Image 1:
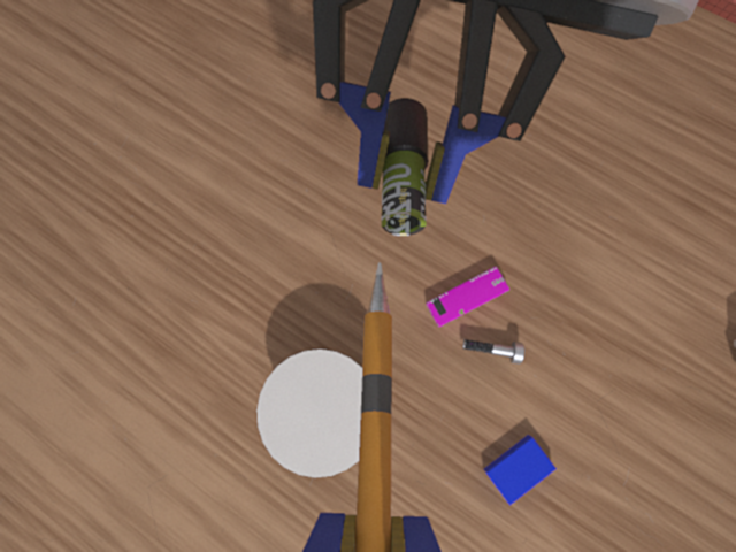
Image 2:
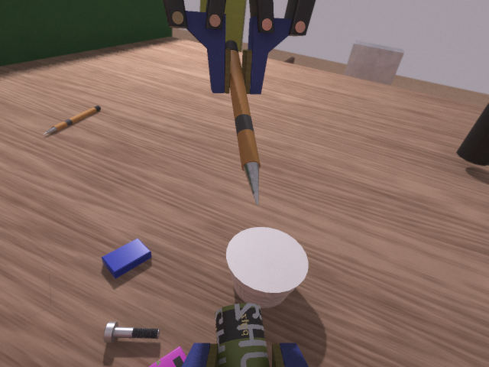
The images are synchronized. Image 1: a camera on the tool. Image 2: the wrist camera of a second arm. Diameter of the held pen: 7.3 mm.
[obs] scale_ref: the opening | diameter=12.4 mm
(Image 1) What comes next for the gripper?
Tilt the held pen's rear end 5.3° away from the viewer, pivoting on its leading end. Shift the held pen 7.3 mm to the right and 23.9 mm away from the viewer. Then slide it straight in.
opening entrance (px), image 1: [403, 224]
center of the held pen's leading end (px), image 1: [379, 263]
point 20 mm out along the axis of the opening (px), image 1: [403, 274]
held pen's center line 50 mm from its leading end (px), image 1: [375, 450]
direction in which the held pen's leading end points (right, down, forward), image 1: [0.03, -0.86, 0.50]
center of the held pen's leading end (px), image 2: [257, 204]
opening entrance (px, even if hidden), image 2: [237, 310]
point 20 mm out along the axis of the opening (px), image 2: [231, 257]
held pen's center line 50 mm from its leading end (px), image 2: [241, 108]
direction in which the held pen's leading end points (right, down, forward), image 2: [0.13, 0.83, -0.54]
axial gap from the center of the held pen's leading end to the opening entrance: 28.4 mm
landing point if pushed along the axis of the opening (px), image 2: [272, 283]
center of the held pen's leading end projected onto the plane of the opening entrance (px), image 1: [382, 182]
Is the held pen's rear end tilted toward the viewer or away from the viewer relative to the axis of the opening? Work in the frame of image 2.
toward
